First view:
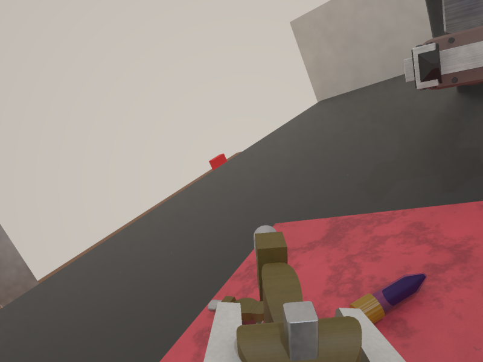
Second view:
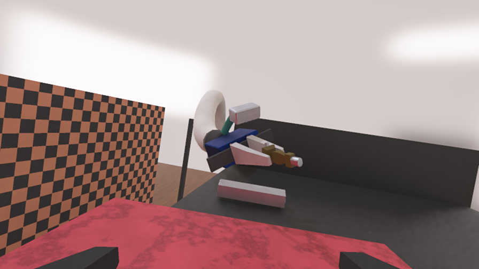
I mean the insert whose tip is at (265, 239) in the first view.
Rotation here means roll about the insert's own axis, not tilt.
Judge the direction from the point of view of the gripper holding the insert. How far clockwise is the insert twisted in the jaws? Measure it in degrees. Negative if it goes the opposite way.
-8.8
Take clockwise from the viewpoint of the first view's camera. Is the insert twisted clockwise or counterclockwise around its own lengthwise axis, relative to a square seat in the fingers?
counterclockwise
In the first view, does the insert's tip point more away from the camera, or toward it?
away
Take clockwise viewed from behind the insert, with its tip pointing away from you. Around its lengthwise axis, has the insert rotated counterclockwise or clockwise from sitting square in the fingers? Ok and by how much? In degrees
counterclockwise, 8.8 degrees
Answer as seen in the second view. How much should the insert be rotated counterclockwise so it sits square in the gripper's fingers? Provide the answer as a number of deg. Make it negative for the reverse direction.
+8.8
